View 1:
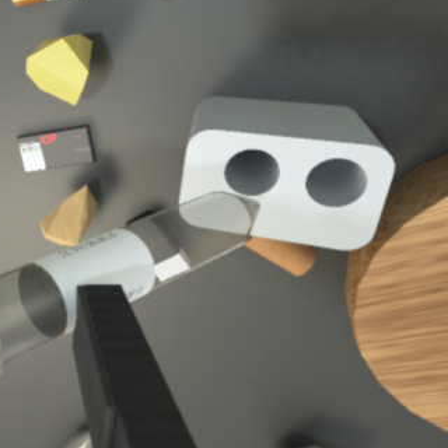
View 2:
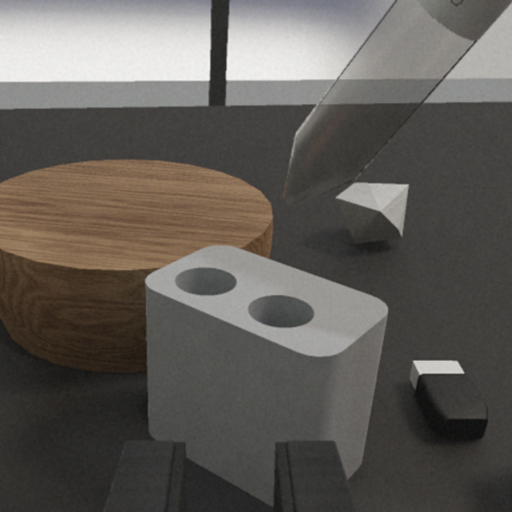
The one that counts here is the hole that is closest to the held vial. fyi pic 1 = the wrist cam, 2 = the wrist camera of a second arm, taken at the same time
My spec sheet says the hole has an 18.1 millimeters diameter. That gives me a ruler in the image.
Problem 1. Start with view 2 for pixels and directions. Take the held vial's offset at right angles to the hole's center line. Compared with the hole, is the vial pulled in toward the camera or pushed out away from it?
Pulled in
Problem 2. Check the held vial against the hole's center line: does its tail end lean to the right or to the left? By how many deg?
Right, 28°
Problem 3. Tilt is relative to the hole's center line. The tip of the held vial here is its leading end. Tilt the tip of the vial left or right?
Right
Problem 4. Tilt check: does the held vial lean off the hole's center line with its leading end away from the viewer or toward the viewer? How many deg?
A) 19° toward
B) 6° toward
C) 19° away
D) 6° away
C
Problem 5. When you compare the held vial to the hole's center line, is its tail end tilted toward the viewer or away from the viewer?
Toward
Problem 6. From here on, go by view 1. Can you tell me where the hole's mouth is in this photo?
(251, 172)
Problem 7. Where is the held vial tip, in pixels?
(253, 206)
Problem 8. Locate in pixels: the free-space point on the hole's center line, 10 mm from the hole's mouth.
(252, 182)
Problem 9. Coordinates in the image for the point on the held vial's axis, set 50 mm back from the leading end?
(142, 255)
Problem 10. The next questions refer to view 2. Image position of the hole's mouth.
(281, 310)
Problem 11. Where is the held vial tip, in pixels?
(290, 199)
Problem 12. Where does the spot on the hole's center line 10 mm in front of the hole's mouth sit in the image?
(283, 277)
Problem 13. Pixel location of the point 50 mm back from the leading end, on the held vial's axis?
(425, 32)
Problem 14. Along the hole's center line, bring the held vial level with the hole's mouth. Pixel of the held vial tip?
(280, 312)
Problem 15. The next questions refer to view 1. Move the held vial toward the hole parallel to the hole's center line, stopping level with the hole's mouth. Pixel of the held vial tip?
(250, 170)
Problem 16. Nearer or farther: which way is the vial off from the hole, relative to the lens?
Nearer
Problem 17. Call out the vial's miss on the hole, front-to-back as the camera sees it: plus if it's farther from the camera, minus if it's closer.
-1.0 mm
